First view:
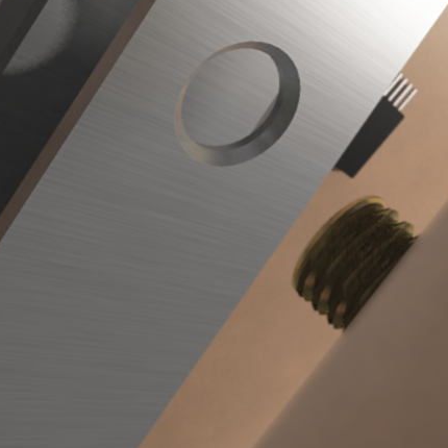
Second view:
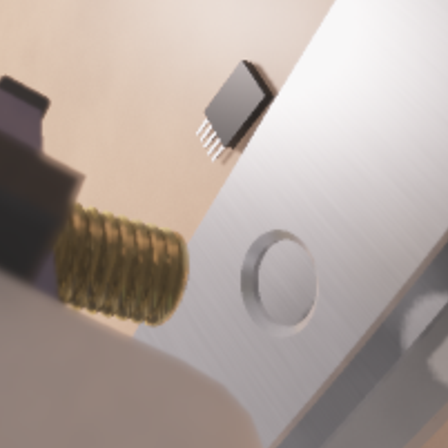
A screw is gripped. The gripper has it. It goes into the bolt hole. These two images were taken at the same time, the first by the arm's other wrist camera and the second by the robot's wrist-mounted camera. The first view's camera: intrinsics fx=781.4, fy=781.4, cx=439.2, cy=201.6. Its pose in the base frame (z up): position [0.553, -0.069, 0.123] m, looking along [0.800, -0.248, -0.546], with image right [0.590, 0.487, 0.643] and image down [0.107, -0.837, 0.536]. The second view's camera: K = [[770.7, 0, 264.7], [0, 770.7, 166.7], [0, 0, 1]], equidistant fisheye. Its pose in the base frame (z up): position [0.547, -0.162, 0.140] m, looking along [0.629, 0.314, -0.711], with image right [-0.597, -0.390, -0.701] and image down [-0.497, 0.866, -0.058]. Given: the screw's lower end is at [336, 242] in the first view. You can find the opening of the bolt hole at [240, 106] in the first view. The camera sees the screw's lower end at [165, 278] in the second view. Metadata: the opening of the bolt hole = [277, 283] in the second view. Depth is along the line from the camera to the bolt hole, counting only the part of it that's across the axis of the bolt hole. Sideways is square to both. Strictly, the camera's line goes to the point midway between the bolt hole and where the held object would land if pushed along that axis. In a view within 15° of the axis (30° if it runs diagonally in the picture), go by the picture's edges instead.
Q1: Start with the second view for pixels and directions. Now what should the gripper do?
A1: Swing the screw's rear end 14.4° down in the image and 9.8° toward the camera, pivoting on its leading end. Shift the screw 2.0 mm down in the image and 3.7 mm away from the camera. Then slide it straight in.
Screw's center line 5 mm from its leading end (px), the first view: [365, 268]
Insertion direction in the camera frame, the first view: [-0.64, -0.54, 0.55]
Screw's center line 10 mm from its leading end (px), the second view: [108, 264]
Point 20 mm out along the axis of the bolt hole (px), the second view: [196, 289]
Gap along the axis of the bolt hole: 29.3 mm
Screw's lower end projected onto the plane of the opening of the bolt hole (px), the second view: [291, 272]
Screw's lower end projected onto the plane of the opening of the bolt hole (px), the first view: [219, 127]
